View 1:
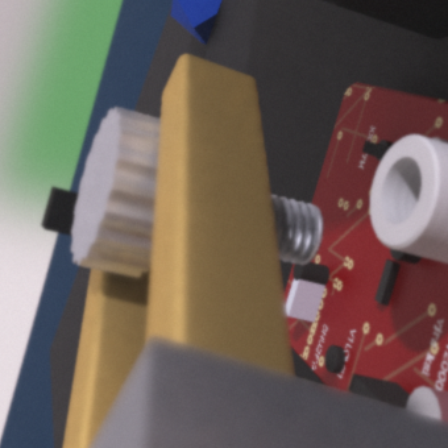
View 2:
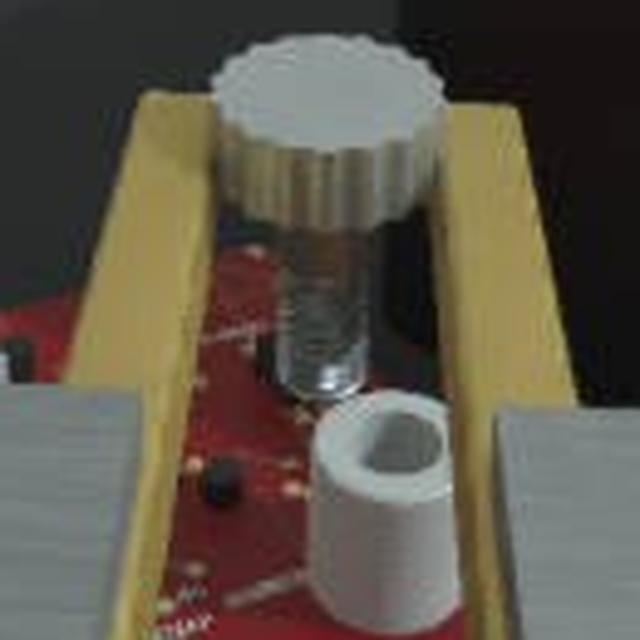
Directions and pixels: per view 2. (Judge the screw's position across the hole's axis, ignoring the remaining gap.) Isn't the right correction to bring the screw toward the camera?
No
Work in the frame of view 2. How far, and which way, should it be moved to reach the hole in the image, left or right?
6.9 mm right
